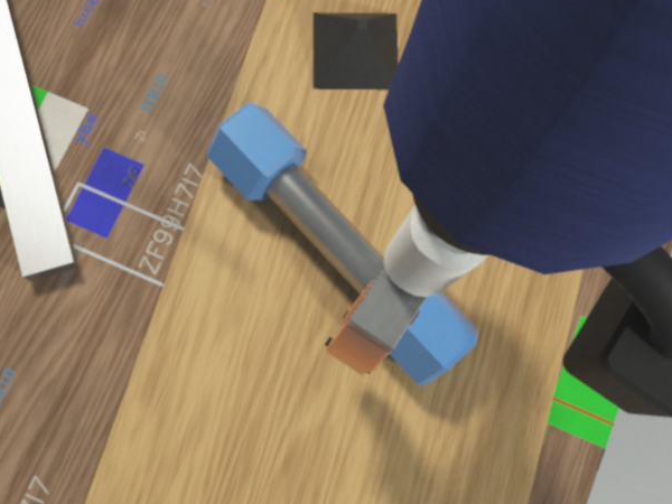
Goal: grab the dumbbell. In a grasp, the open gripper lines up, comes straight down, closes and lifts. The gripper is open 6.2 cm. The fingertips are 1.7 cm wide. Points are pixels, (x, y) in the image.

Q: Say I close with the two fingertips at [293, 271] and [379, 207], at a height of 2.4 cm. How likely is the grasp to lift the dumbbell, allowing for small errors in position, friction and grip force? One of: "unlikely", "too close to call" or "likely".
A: too close to call
